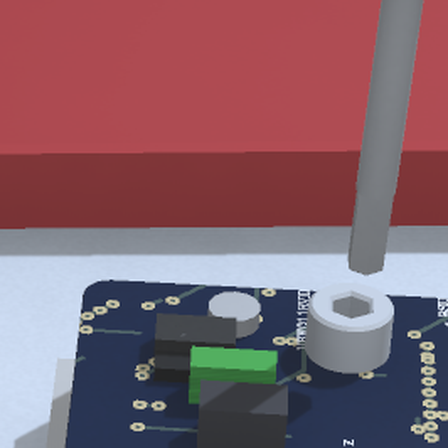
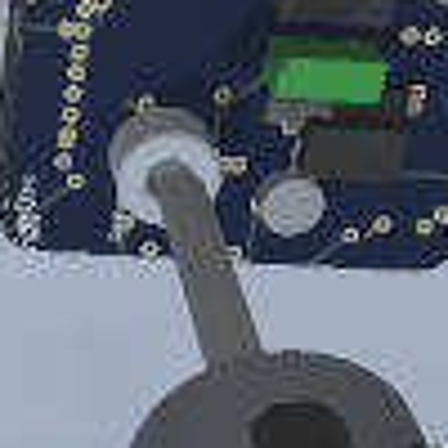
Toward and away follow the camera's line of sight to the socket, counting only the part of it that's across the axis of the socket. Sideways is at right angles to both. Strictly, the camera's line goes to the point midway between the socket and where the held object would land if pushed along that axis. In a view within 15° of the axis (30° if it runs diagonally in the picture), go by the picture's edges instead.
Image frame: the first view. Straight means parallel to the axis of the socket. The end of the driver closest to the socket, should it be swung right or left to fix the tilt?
It should be swung right.

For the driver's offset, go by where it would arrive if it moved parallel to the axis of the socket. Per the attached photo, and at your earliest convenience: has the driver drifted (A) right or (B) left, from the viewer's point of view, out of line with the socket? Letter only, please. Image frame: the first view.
A

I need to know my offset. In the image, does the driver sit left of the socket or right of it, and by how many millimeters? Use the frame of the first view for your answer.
Right of it, 1 mm

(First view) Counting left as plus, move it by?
1 mm

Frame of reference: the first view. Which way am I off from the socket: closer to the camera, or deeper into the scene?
Closer to the camera.

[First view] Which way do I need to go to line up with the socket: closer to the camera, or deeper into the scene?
Deeper into the scene.

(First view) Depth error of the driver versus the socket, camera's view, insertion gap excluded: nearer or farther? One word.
nearer
